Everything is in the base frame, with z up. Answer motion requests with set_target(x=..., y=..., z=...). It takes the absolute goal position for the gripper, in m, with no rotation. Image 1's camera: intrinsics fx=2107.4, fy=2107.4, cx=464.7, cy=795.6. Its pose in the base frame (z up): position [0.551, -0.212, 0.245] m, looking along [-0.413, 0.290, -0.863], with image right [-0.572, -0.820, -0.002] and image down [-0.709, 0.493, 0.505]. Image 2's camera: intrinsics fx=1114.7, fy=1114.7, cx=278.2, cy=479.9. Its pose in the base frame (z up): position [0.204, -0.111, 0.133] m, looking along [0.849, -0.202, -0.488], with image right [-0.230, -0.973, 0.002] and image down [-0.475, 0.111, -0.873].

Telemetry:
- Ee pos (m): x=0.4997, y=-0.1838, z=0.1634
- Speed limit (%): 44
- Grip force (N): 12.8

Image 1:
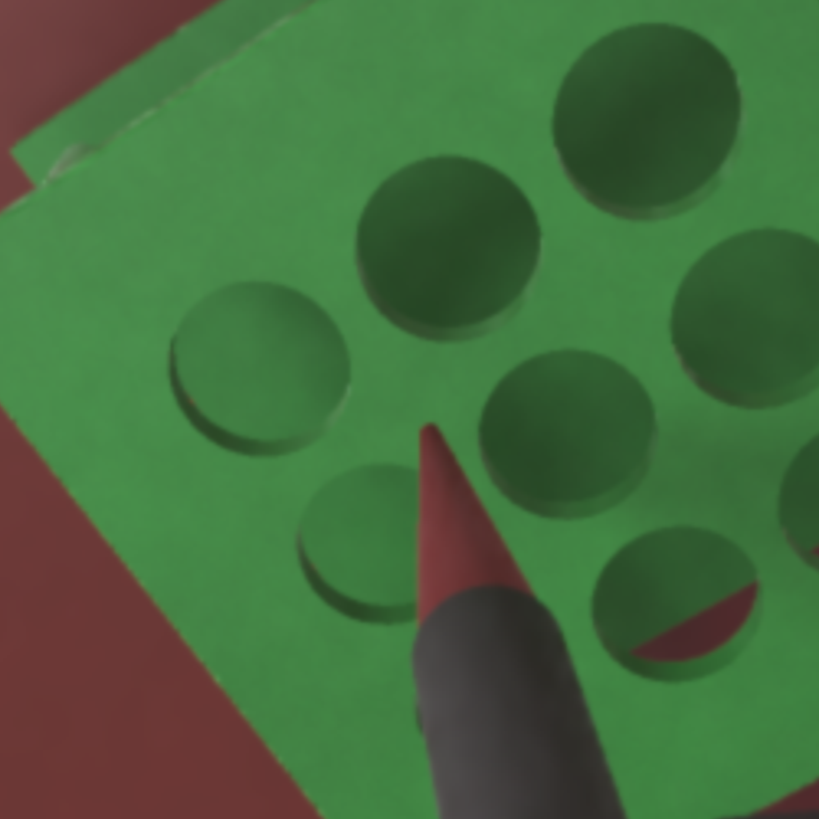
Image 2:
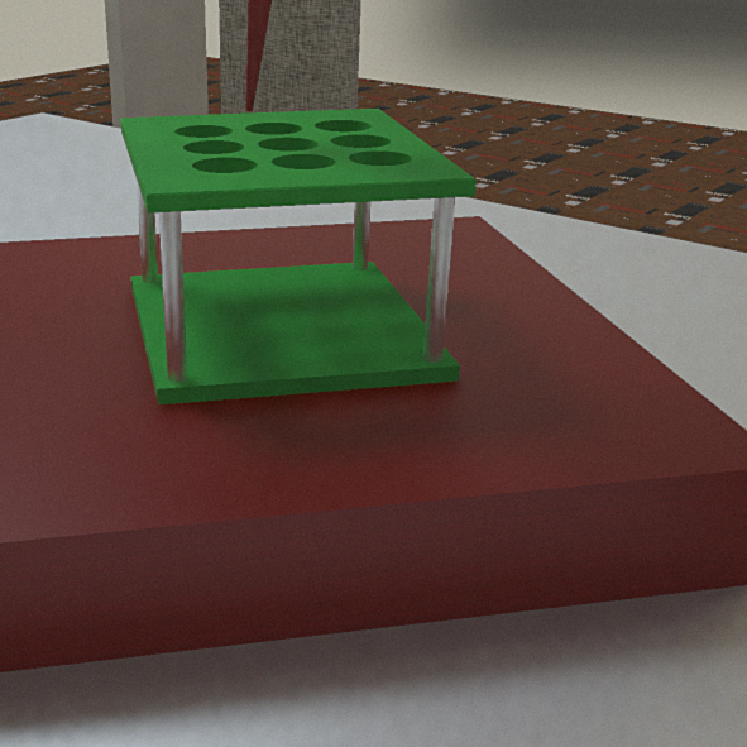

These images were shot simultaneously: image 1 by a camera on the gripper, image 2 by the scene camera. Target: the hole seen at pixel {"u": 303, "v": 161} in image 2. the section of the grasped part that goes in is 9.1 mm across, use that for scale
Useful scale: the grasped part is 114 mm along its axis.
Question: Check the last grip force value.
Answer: 12.8 N
